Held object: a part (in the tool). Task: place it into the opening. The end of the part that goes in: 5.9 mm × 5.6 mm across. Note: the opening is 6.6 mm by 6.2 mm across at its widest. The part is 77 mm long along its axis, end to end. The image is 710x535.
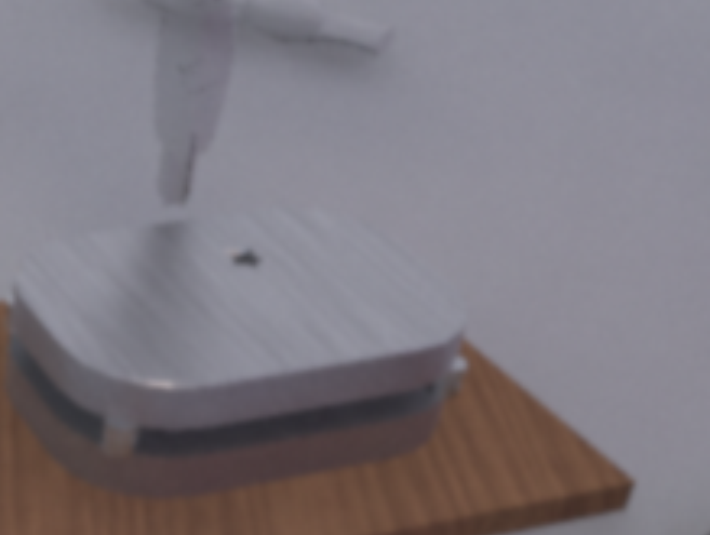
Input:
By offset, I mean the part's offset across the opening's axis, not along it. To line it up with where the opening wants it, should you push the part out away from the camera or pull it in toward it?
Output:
Pull in

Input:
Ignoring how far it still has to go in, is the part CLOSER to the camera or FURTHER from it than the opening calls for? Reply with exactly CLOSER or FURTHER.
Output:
FURTHER

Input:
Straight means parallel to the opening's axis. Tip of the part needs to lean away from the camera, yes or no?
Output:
No

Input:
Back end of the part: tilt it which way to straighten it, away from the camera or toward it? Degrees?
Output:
Away from the camera, 20°

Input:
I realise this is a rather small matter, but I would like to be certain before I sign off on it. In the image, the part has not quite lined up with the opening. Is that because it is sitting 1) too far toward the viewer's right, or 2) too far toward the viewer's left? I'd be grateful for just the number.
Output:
2

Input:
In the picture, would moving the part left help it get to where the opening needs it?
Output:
No

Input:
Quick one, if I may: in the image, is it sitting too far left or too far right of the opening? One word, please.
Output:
left
